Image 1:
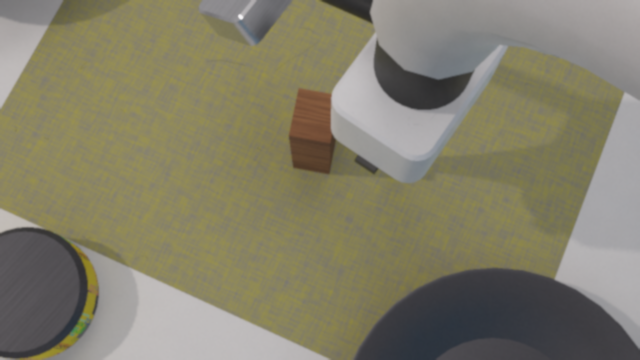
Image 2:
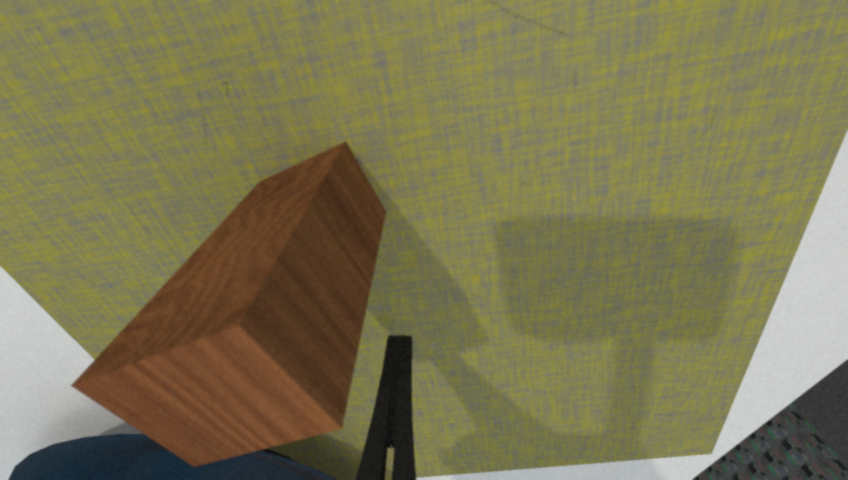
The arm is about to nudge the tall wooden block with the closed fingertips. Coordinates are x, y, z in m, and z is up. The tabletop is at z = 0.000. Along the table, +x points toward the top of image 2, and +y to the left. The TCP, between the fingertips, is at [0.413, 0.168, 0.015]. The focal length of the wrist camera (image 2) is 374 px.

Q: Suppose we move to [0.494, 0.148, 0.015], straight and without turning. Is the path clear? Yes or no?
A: Yes
